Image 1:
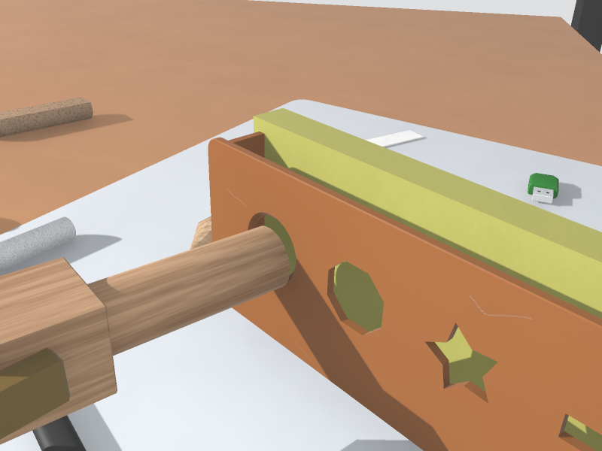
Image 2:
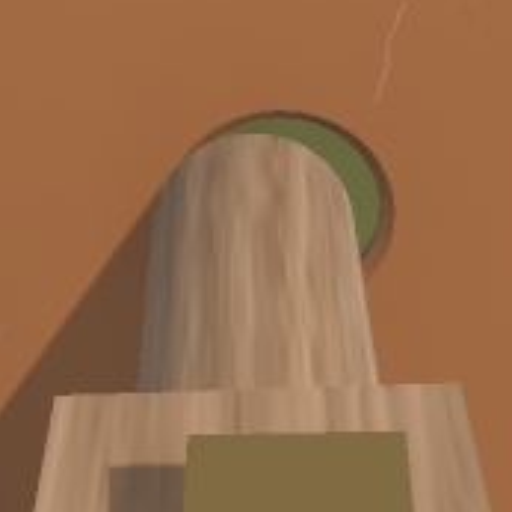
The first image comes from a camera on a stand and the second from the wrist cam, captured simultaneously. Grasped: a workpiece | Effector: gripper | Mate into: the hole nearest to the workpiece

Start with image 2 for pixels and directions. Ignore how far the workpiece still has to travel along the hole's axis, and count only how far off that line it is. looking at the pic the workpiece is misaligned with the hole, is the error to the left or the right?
to the left
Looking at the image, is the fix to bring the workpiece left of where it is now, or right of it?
The fix is to bring it right.
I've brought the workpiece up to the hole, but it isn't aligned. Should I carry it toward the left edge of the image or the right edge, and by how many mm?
The right edge, 3.0 mm
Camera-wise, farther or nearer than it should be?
Farther
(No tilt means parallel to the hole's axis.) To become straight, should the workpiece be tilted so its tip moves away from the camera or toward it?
It should be tilted so its tip moves toward the camera.
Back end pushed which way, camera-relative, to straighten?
Away from the camera.
